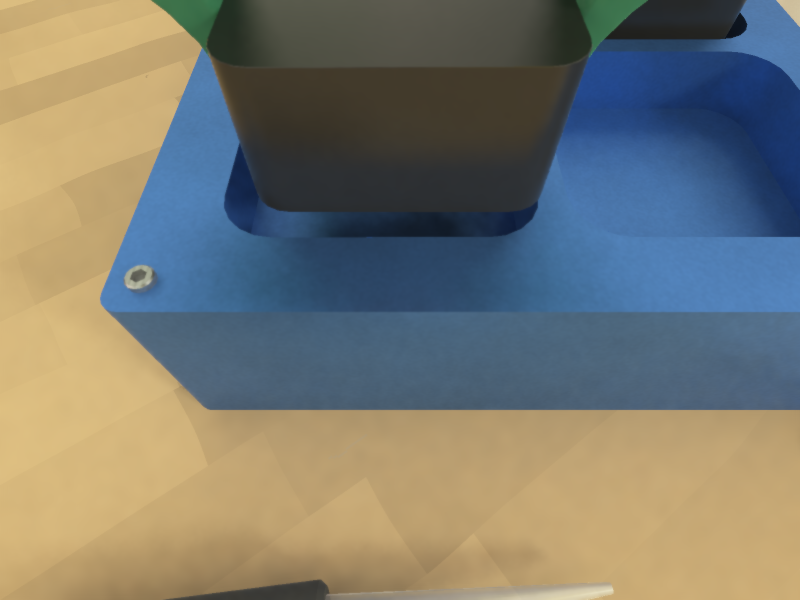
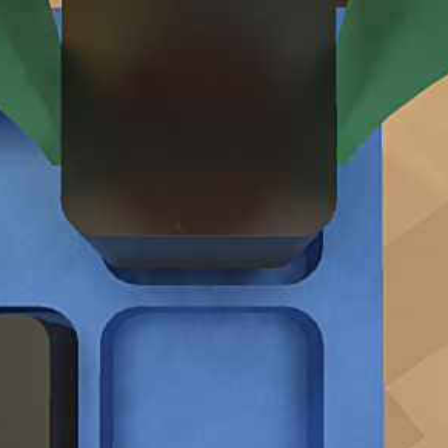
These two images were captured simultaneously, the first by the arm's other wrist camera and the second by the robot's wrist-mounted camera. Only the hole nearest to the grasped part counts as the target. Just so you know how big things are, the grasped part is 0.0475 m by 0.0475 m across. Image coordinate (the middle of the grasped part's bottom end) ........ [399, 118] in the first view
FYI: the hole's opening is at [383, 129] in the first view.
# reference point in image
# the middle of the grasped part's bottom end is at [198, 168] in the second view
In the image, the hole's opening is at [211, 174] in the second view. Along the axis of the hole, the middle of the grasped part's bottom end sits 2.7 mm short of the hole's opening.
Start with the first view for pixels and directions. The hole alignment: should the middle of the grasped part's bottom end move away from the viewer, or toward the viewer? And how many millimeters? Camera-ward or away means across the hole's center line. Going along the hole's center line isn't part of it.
Away, 0.3 mm
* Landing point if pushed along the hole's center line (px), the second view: [198, 173]
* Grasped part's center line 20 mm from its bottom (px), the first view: [399, 3]
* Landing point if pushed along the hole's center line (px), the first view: [399, 130]
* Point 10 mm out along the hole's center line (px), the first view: [381, 80]
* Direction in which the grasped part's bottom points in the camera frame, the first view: [0.00, 0.54, 0.84]
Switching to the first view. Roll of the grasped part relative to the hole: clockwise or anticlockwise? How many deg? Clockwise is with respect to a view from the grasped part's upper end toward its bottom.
0°
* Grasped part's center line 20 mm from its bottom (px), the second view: [198, 114]
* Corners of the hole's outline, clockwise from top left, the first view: [264, 51], [506, 51], [547, 237], [213, 237]
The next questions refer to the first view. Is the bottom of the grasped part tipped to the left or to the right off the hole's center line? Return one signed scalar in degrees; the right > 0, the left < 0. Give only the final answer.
0
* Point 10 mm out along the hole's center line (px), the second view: [213, 152]
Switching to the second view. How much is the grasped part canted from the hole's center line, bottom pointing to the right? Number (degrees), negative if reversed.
0
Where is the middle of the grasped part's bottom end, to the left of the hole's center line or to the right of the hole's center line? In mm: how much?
Left, 3.2 mm
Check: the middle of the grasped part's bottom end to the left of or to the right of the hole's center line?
Left
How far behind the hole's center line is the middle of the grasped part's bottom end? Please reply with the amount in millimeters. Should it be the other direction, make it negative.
0.2
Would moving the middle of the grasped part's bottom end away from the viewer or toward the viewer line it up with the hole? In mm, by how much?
Toward, 0.2 mm
